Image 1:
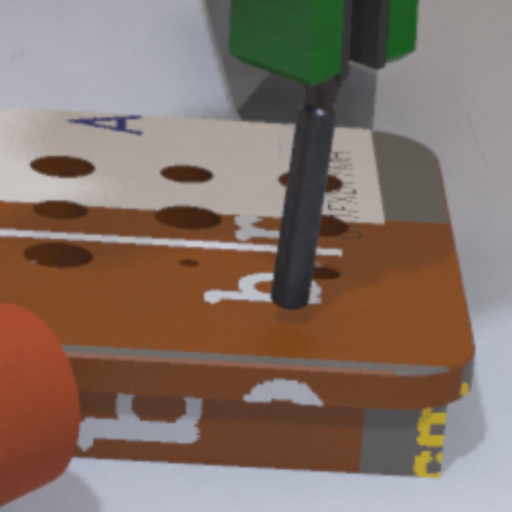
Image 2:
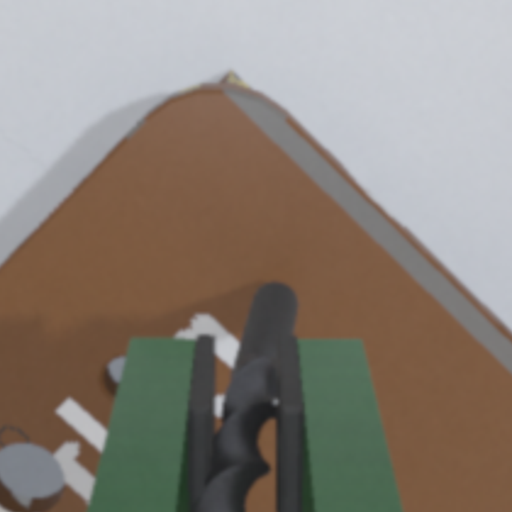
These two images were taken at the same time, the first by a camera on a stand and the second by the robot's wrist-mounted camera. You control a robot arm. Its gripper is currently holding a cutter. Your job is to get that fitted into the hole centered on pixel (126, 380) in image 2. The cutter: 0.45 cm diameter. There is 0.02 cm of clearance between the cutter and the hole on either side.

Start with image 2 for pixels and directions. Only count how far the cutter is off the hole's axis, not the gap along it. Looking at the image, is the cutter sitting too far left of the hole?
No
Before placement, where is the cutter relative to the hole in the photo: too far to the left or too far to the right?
It's too far to the right.
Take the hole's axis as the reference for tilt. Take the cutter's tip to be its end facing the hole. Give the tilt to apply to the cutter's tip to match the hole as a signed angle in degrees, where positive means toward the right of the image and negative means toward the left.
-3°
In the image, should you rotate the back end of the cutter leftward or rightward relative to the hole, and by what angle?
Rightward, 3°
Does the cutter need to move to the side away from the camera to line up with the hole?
Yes
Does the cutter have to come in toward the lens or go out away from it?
out
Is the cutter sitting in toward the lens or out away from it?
in
